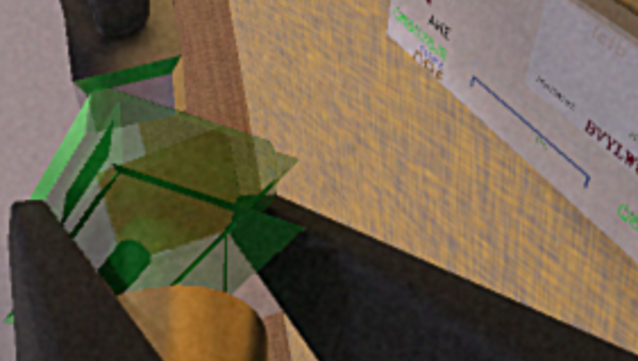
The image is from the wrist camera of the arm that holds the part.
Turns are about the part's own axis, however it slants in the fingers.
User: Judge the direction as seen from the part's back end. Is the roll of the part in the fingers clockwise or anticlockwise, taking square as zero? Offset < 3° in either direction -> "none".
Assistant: Clockwise
